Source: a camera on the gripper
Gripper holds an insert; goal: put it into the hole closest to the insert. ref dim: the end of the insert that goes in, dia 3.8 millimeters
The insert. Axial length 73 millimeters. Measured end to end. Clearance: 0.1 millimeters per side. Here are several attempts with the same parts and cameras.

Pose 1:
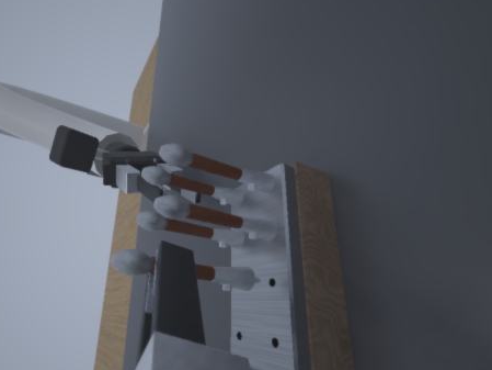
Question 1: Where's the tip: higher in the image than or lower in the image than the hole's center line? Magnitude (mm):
0.0 mm

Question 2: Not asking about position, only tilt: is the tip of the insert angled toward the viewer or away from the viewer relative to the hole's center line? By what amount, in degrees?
0 degrees

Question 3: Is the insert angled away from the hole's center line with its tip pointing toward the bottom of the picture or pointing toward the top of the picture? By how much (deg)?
0 degrees

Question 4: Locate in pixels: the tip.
[259, 280]

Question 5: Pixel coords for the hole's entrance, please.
[272, 282]

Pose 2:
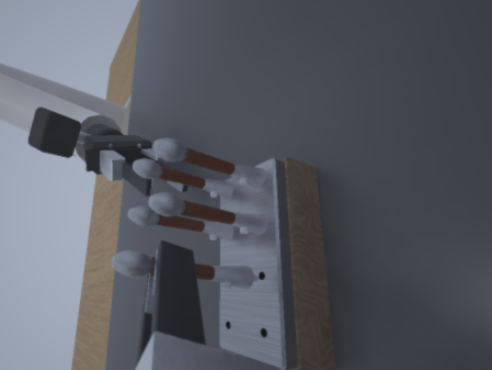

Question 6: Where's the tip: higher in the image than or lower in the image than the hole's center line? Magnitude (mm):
Lower, 1.6 mm

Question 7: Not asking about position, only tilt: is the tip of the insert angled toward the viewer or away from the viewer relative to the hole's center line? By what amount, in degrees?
Toward, 3 degrees

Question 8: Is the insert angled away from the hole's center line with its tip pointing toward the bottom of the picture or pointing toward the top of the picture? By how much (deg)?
Down, 1 degree

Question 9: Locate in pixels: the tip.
[257, 278]

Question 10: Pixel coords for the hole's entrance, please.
[261, 275]

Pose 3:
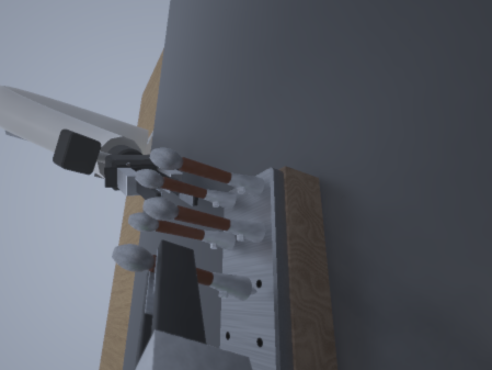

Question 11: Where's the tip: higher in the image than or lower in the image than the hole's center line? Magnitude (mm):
Lower, 4.0 mm

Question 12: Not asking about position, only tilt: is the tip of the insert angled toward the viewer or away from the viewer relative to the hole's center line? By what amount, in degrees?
Away, 3 degrees

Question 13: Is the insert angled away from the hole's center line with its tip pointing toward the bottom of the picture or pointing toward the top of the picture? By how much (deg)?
Down, 5 degrees

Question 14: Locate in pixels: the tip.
[255, 291]

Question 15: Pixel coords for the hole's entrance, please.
[258, 283]

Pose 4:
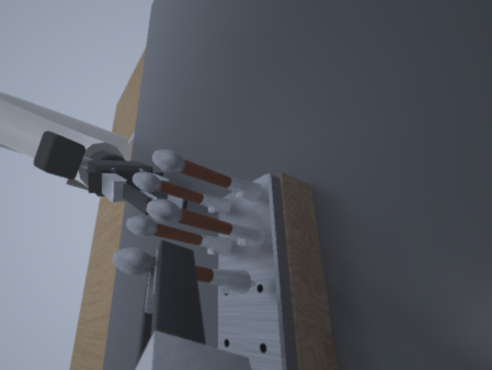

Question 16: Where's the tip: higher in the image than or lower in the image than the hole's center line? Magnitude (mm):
Higher, 1.6 mm

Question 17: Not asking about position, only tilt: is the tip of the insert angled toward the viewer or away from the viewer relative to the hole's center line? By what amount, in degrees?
0 degrees

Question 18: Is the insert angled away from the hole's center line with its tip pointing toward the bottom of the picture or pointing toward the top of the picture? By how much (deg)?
0 degrees

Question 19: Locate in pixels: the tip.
[254, 284]

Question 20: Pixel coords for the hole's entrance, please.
[259, 288]

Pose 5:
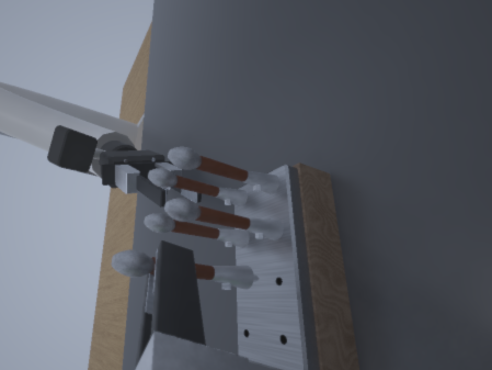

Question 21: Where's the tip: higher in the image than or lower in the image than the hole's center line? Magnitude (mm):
0.0 mm

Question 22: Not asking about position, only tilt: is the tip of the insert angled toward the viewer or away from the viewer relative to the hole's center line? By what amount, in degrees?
0 degrees

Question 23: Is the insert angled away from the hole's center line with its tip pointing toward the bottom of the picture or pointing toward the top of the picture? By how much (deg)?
0 degrees

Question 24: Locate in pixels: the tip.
[257, 278]

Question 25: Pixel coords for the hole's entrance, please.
[279, 281]

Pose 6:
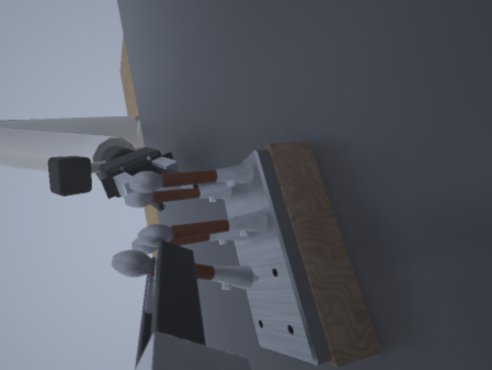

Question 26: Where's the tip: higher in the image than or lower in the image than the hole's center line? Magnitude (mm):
Lower, 1.3 mm

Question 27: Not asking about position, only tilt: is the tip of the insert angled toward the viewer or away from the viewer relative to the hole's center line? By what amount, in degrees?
Away, 13 degrees

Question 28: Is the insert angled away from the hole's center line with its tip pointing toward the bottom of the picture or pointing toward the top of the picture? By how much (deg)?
Down, 14 degrees

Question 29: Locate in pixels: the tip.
[257, 278]

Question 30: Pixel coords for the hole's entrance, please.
[274, 272]
